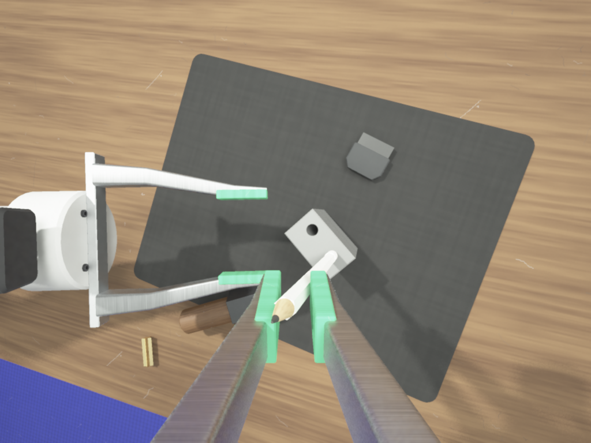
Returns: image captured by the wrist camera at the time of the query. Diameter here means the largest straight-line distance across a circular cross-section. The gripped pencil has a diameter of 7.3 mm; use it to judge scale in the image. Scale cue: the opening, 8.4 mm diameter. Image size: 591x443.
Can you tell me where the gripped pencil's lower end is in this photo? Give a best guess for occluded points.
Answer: x=332, y=255
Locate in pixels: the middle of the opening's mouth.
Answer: x=312, y=230
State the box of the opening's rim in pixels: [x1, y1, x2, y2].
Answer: [306, 224, 318, 236]
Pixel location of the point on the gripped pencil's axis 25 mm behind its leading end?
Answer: x=327, y=260
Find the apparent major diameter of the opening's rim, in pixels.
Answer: 12
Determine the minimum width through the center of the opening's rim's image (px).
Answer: 12
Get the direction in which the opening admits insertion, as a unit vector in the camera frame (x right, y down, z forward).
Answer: [0.22, -0.02, 0.98]
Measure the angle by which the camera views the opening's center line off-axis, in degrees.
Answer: 10
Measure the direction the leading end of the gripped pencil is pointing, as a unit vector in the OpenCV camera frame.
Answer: [0.23, -0.02, 0.97]
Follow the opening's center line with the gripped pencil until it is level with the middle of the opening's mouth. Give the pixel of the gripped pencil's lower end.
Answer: x=332, y=255
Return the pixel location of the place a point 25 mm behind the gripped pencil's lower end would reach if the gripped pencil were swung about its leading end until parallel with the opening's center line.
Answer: x=328, y=261
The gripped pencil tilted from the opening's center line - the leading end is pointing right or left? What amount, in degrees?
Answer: 1° right
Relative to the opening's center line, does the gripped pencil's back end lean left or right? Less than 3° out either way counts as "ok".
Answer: ok
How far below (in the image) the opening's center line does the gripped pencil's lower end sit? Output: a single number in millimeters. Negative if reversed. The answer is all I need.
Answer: 17.4
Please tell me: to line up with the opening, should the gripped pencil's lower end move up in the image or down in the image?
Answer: Up
